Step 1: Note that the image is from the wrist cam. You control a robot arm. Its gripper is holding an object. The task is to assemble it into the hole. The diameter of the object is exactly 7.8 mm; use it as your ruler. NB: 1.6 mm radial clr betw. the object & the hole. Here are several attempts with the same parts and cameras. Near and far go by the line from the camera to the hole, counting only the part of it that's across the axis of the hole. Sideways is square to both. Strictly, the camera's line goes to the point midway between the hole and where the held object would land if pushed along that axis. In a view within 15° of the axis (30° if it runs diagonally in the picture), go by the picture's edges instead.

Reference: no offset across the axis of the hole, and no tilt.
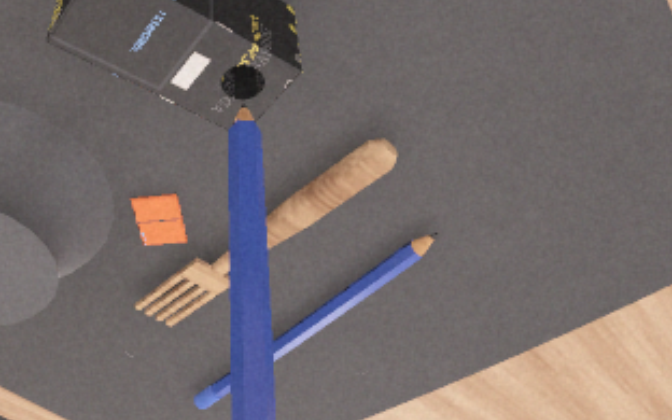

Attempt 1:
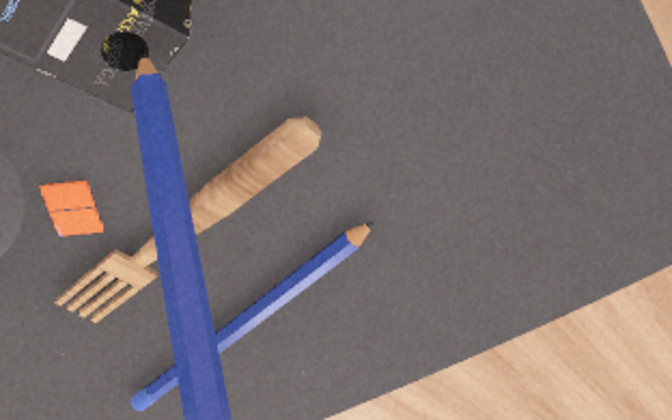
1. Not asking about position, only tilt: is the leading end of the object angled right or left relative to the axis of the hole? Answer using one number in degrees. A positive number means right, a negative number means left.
-11

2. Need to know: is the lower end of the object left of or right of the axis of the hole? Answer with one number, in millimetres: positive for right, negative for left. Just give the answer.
+4

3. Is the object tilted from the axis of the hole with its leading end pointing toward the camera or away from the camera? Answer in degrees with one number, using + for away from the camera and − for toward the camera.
-6
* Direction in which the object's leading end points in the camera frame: [-0.18, -0.85, 0.50]

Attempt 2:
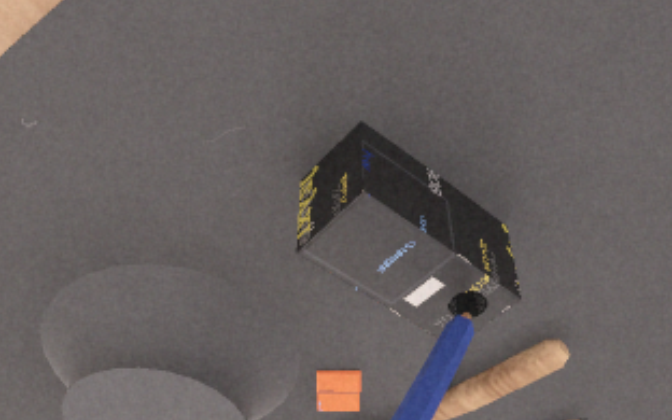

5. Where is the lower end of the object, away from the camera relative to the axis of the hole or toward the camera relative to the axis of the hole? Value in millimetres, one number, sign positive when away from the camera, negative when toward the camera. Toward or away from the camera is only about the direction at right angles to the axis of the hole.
+3

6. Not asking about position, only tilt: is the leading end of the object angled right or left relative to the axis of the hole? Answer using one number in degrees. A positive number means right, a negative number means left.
+15

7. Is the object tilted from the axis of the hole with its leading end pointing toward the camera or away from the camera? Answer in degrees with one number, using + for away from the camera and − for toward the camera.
+26
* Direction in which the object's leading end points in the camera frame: [0.47, -0.36, 0.81]

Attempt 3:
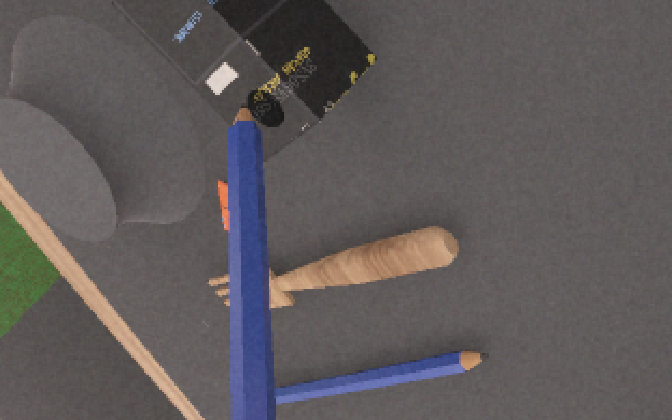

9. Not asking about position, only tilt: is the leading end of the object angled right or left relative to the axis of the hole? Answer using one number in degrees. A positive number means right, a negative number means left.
-28

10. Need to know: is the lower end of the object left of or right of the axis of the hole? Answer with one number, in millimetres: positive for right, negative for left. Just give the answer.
-4

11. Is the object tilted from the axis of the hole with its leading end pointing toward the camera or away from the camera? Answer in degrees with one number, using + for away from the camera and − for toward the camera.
+22
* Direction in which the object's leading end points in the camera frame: [0.00, -0.78, 0.63]
